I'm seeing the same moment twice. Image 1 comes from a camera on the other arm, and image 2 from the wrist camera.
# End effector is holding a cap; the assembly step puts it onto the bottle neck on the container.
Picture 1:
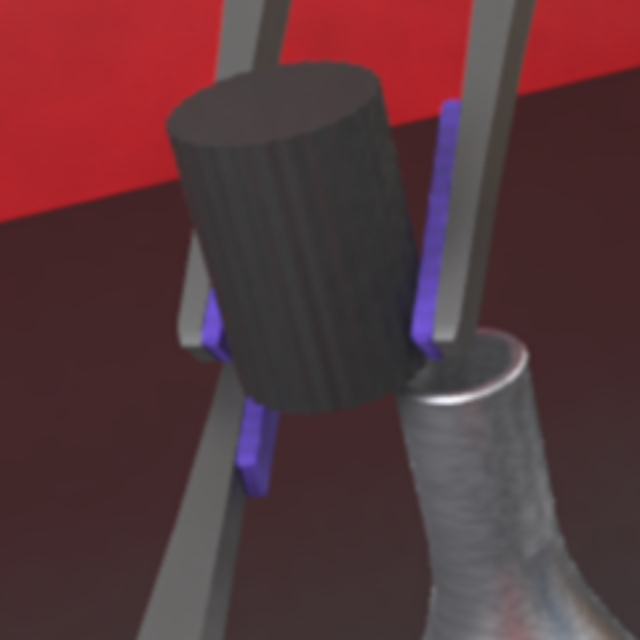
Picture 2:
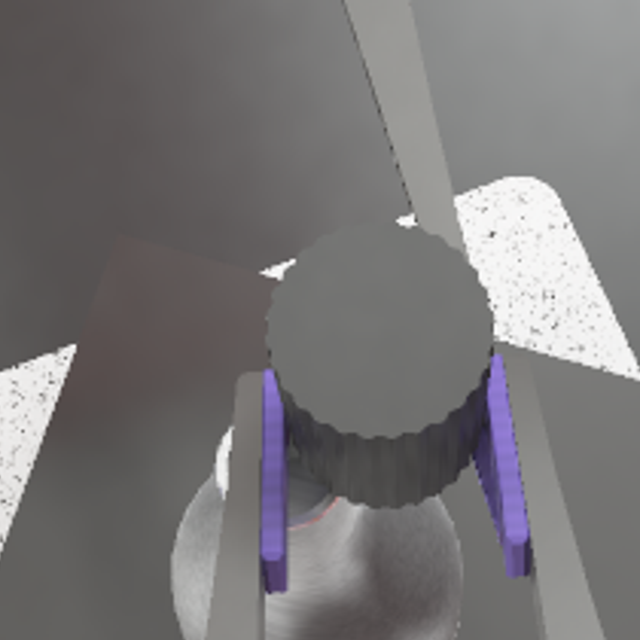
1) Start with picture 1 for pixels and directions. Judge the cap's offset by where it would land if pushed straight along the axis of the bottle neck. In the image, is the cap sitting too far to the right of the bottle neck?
No
